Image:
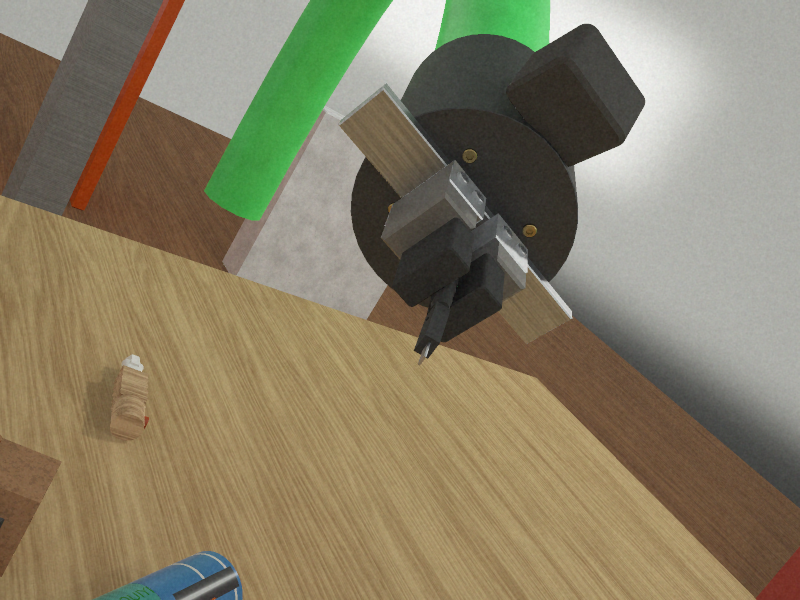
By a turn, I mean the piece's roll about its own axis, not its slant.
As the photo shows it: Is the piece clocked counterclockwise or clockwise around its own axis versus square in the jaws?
Counterclockwise
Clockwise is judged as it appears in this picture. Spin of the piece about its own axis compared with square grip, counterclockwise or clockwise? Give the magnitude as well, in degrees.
Counterclockwise, 22°
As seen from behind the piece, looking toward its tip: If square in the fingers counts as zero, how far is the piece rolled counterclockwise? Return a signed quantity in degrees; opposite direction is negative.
-22
